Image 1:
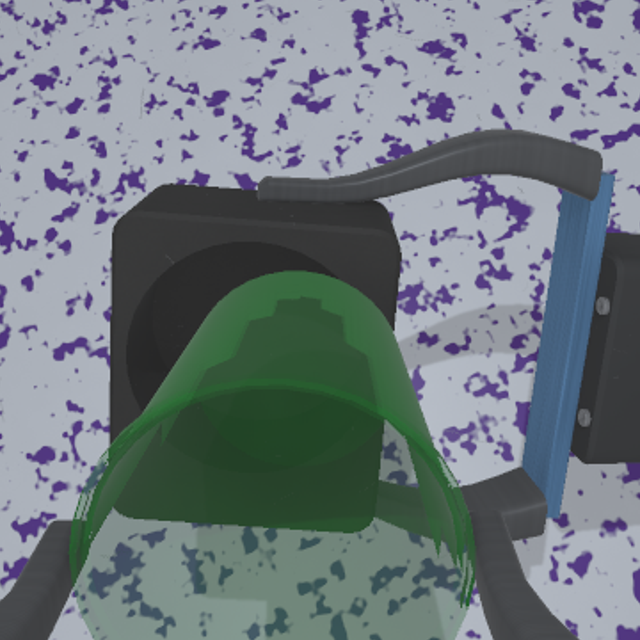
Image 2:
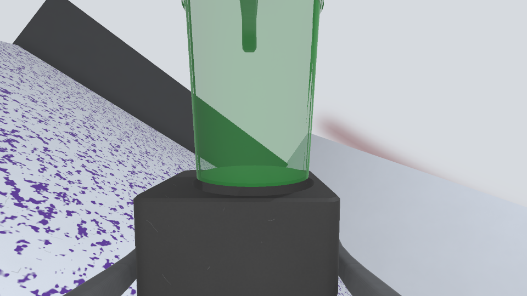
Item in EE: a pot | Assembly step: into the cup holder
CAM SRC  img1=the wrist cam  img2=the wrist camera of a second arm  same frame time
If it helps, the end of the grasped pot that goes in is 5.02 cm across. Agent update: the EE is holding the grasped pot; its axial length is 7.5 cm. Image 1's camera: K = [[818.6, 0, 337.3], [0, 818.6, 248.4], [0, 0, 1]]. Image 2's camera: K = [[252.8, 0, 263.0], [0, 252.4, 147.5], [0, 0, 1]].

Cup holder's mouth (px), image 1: (250, 361)
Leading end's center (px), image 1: (296, 372)
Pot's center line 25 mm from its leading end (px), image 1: (290, 419)
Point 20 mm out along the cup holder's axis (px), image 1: (241, 396)
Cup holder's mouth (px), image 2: (253, 180)
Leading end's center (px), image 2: (253, 174)
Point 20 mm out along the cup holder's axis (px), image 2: (253, 140)
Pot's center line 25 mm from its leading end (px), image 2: (253, 120)
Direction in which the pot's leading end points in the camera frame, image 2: [0.00, 1.00, 0.07]
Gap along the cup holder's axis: 5 mm
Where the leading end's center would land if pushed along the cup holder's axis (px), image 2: (253, 185)
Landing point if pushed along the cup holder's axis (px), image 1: (297, 364)
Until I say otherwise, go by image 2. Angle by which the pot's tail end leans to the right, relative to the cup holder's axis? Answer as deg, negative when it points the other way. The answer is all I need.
0
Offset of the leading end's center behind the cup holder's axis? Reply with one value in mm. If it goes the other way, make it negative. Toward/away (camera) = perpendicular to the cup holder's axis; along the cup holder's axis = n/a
-11
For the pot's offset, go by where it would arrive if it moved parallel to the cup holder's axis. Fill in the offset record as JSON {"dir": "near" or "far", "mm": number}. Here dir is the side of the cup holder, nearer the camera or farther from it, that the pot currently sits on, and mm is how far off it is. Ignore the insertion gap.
{"dir": "near", "mm": 11}
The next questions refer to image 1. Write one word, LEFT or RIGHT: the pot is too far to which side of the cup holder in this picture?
RIGHT
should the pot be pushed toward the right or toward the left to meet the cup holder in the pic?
toward the left
